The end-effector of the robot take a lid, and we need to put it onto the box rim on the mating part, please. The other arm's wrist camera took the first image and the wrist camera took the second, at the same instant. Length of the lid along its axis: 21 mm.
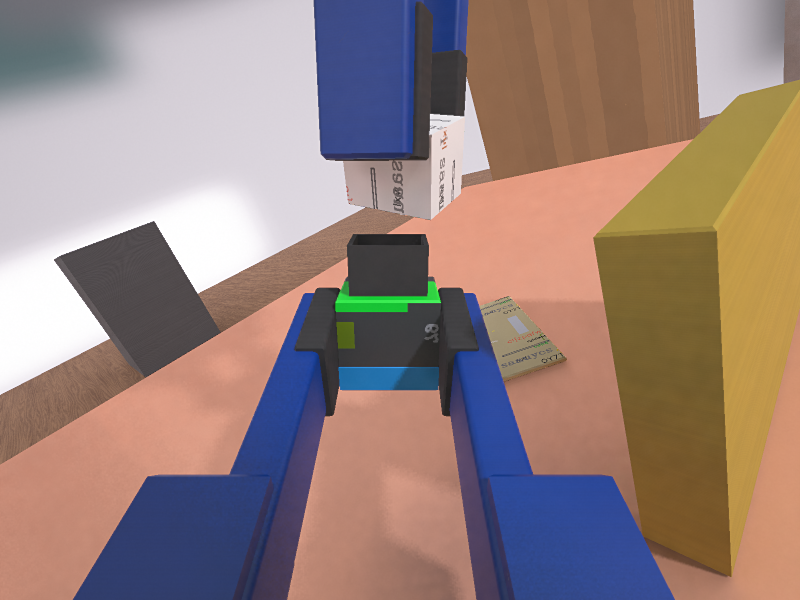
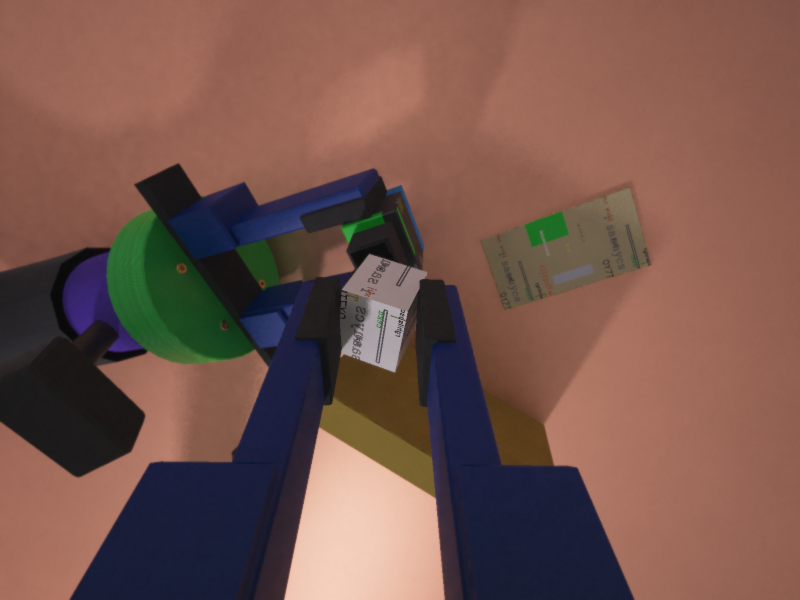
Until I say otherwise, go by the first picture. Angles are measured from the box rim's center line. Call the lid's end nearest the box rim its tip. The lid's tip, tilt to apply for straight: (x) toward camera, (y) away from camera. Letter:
x
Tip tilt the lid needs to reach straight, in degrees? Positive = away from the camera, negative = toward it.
-15°
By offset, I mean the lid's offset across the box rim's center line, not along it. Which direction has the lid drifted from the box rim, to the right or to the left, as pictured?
It has drifted to the right.
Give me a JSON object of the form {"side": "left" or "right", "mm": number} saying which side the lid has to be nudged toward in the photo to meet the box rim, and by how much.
{"side": "left", "mm": 4.8}
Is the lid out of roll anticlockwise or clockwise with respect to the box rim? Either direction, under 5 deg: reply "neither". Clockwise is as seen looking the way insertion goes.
clockwise
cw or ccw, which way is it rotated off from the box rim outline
cw
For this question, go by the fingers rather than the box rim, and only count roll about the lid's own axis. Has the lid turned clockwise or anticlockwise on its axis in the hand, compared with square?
clockwise
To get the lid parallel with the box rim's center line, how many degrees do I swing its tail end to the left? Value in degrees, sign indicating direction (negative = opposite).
-2
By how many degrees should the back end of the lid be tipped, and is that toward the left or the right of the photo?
2°, toward the right.
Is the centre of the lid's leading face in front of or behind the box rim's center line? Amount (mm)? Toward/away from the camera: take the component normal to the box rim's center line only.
behind, 4.6 mm
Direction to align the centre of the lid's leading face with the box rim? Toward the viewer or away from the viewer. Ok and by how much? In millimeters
toward, 4.6 mm
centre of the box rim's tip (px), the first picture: (388, 239)
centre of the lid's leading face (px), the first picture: (405, 199)
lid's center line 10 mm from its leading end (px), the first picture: (404, 164)
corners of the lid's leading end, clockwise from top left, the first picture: (348, 204), (384, 182), (460, 194), (430, 221)
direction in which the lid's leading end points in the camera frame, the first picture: [0.04, 0.81, 0.59]
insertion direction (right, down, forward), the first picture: [0.00, 0.93, 0.36]
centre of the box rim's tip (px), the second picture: (378, 270)
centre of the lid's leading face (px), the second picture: (393, 293)
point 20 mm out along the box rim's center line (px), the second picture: (371, 301)
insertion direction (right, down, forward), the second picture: [0.06, -0.55, 0.83]
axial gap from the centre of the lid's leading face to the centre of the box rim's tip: 10.7 mm
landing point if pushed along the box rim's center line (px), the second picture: (395, 278)
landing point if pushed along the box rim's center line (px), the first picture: (404, 236)
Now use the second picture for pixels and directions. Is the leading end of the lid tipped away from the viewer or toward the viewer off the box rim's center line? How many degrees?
toward, 6 deg
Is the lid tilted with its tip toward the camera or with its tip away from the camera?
It's tilted 6° with its tip toward the camera.
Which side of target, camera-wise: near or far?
Far.
